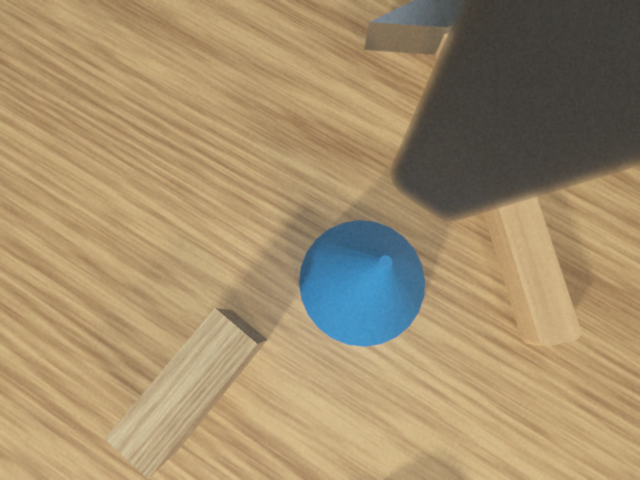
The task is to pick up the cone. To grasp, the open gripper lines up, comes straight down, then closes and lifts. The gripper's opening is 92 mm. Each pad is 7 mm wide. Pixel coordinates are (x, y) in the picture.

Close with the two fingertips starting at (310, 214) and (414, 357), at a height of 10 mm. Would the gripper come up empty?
No.
